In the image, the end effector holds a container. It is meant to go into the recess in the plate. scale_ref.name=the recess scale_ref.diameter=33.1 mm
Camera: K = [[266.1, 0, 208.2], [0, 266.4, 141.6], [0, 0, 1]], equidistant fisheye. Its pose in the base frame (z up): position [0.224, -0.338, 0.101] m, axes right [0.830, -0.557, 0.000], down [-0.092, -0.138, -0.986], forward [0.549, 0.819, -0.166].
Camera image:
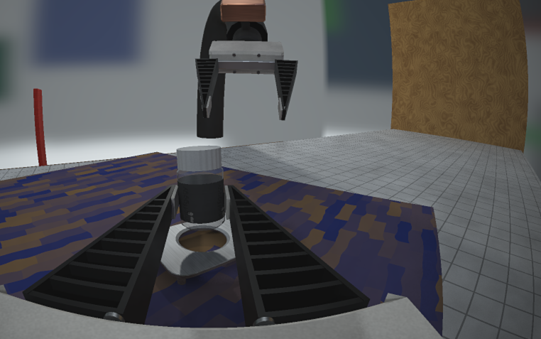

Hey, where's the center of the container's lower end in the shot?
x=203, y=223

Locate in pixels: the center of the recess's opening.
x=202, y=237

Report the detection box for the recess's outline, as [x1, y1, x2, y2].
[178, 226, 227, 250]

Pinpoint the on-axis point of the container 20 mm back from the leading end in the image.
x=201, y=194

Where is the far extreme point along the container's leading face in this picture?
x=203, y=216

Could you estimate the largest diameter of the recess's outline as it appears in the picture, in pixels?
48

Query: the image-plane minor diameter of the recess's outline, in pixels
24

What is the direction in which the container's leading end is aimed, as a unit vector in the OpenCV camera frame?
[0.05, 0.99, 0.09]

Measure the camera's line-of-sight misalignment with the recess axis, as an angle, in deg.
60

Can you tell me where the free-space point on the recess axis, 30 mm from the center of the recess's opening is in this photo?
x=202, y=197

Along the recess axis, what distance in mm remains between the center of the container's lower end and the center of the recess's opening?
12.8 mm

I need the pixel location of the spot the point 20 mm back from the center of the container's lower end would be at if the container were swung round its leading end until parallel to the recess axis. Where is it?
x=202, y=194

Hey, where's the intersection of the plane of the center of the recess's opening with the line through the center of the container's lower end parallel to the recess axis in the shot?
x=203, y=239

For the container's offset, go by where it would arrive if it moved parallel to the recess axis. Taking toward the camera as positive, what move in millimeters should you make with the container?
-3.0 mm

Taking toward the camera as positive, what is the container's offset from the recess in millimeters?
3.0 mm

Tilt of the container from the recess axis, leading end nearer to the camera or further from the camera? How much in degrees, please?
5 degrees nearer

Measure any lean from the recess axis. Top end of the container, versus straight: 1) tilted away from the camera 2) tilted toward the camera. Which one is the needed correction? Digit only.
2

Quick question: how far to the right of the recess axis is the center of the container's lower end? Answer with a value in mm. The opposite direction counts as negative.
0.3

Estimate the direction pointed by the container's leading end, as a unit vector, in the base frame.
[0.00, -0.09, -1.00]

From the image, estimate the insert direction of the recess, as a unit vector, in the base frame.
[0.00, 0.00, -1.00]

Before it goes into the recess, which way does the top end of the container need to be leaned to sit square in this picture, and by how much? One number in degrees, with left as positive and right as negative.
-3°

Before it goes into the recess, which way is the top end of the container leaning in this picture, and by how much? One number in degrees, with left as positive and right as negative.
3°
